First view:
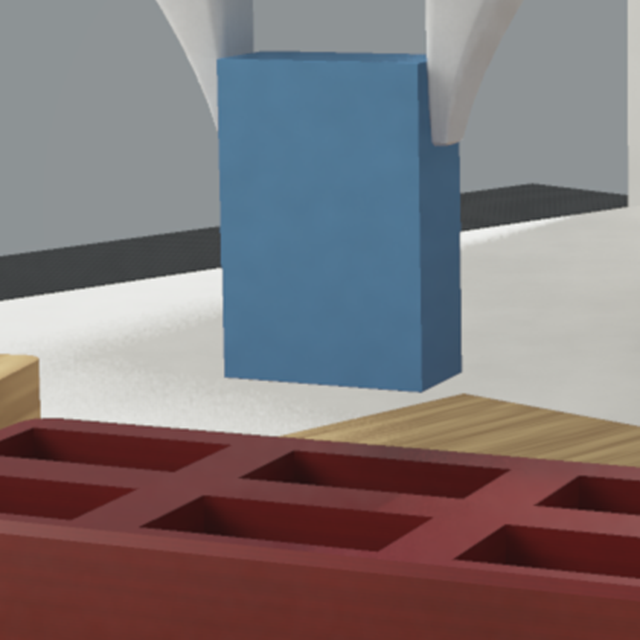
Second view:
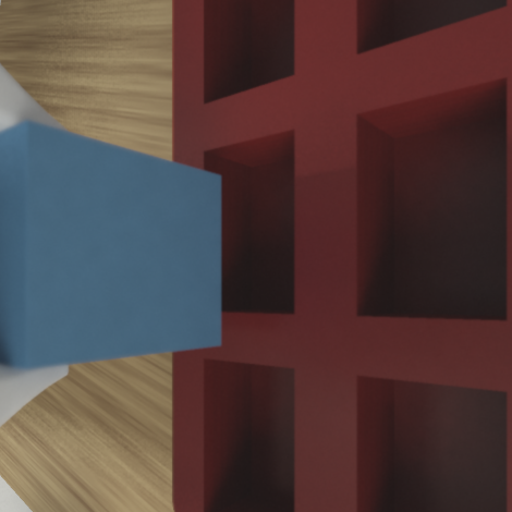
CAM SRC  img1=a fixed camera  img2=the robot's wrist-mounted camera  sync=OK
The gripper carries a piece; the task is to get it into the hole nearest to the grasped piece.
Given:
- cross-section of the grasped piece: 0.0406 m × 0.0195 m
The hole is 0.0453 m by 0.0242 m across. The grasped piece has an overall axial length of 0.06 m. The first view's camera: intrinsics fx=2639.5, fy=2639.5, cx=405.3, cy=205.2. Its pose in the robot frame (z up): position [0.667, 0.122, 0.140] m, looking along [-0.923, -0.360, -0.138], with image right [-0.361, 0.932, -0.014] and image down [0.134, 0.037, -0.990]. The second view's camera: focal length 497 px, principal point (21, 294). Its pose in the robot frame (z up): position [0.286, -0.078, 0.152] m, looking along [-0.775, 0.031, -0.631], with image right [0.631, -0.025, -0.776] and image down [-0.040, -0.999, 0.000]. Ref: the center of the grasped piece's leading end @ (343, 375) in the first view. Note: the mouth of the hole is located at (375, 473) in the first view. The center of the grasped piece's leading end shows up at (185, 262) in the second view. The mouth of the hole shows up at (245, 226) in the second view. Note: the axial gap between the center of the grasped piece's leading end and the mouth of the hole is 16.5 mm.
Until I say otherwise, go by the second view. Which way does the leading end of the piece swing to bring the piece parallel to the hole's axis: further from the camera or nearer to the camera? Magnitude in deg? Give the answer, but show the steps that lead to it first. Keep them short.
If it were straight, the piece would be seen about 33° from end-on
It's seen about 33° from end-on
Its rear end leans 33 - 33 = 0°
=> 0°
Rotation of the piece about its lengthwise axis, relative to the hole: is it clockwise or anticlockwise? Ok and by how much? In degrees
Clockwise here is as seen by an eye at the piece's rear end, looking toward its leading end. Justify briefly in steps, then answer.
Across its leading end, its midline runs from (185, 342) to (185, 182)
Matched to the hole, that would run from (185, 342) to (185, 182)
So it's rolled about 0°
=> 0°
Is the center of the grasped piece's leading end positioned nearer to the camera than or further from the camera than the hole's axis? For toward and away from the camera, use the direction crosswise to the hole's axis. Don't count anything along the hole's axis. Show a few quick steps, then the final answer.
The second view: leading end at (185, 262), hole at (245, 226)
The first view: leading end at (343, 375), hole at (375, 473)
Let g be the gap along the axis, d the offset away from the second view's camera, and s the offset downward in the second view
s ≈ 10.9 mm
In the second view it looks 11.8 mm out along the axis: 0.46 g + 0.88 d - 0.07 s = 11.8
In the first view it looks 18.6 mm out along the axis: 0.97 g + 0.19 d + 0.14 s = 18.6
Solving: g = 16.5 mm, d = 5.7 mm
=> Further
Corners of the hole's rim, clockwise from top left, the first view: (236, 478), (293, 450), (512, 469), (463, 499)
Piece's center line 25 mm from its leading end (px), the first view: (341, 244)
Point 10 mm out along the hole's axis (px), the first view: (374, 421)
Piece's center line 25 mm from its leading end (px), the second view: (121, 258)
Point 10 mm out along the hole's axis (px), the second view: (226, 223)
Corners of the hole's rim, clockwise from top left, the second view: (203, 151), (294, 129), (294, 314), (203, 311)
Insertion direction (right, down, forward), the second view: [0.78, 0.00, 0.63]
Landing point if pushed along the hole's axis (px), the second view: (219, 264)
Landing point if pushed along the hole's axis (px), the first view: (344, 460)
